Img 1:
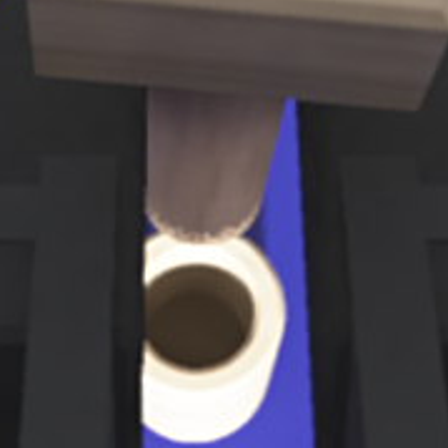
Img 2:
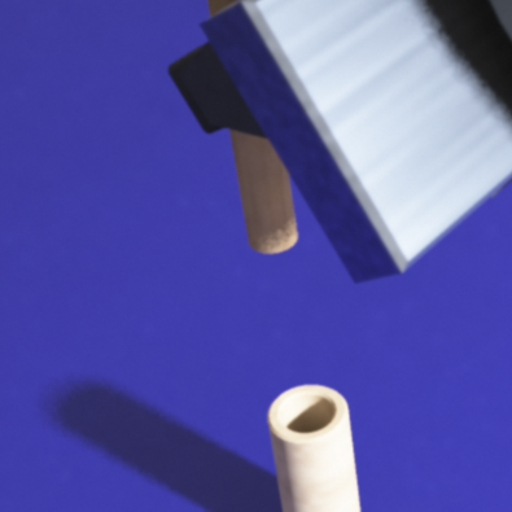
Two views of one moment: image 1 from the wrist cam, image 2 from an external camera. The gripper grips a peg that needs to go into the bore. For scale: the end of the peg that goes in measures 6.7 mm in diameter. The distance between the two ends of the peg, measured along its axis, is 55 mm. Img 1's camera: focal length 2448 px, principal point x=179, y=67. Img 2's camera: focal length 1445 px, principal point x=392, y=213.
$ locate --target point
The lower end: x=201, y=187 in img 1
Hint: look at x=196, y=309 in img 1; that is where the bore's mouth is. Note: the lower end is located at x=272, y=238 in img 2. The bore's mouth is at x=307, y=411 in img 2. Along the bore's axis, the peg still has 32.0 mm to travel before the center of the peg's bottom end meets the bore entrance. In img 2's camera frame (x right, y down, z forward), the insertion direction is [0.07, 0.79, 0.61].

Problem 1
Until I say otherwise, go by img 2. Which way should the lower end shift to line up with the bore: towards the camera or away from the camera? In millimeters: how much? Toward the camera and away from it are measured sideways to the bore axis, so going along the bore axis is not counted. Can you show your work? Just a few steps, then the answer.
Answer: Lower end at x=272, y=238, bore at x=307, y=411
Gap along the axis ≈ 32.0 mm
Pushed straight in, it lands at x=297, y=406
Its miss has a component of 7.0 px away from the camera
Scale that way ≈ 4.76 px/mm
Offset = 7.0 / 4.76 = 1.5 mm
Final answer: 1.5 mm towards

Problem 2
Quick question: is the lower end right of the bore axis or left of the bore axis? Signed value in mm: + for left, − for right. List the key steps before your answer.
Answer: Lower end at x=272, y=238, bore at x=307, y=411
Gap along the axis ≈ 32.0 mm
Pushed straight in, it lands at x=297, y=406
Its miss has a component of 8.5 px left
Scale that way ≈ 6.75 px/mm
Offset = 8.5 / 6.75 = 1.3 mm
Final answer: 1.3

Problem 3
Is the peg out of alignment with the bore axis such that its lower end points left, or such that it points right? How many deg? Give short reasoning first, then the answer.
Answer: Lower end at x=272, y=238
10 mm back along its center line: x=263, y=177
If it were straight, that would be at x=264, y=179
The difference has a component of 0.5 px left
At about 7.63 px/mm, that's 0.5 / 7.63 = 0.1 mm
Its rear end leans asin(0.1 / 10) = 1° that way, so its lower end points right
Final answer: 1° right

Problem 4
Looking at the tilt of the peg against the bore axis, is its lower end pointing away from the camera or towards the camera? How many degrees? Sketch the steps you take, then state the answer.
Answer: If it were straight, the peg would be seen about 52° from end-on
It's seen about 55° from end-on
Its rear end leans 55 - 52 = 3° away from the camera, so its lower end points towards the camera
Final answer: 3° towards
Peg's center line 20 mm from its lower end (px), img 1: x=216, y=87
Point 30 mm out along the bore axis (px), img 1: x=199, y=228
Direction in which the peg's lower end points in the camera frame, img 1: [-0.03, 0.28, 0.96]
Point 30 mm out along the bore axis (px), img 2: x=284, y=255
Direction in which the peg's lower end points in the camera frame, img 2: [0.08, 0.82, 0.57]
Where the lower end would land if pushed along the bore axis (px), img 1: x=197, y=281
